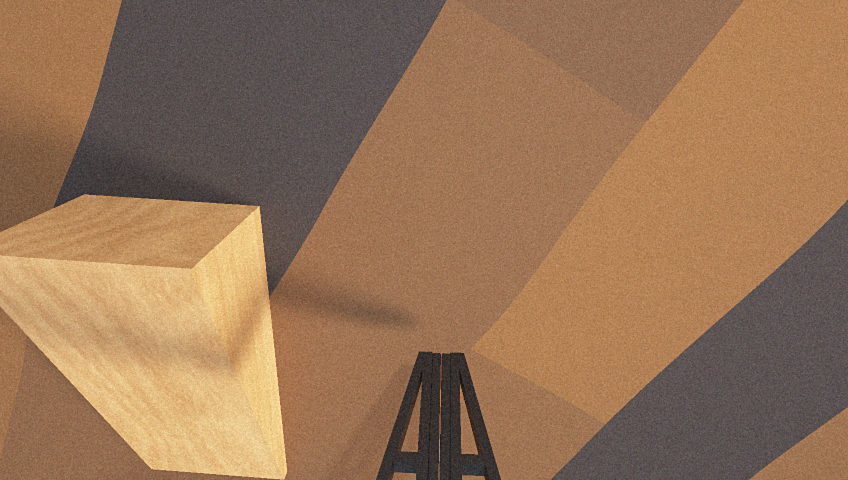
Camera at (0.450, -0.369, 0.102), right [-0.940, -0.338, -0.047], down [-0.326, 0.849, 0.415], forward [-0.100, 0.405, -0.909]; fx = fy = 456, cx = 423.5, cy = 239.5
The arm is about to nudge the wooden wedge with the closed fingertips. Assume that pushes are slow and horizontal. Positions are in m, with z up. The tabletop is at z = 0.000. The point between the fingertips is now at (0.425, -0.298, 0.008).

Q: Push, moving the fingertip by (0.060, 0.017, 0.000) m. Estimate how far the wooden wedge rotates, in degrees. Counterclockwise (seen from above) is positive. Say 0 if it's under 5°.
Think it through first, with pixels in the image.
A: The push goes from (441, 357) to (201, 336).
In the image, it goes mostly left.
The center of mass is at (171, 340). Projected to the push's height, it's at (177, 333).
The push's line passes through the center of mass.
Pushing left, through the center of mass, slides it with almost no turn.
Answer: 0
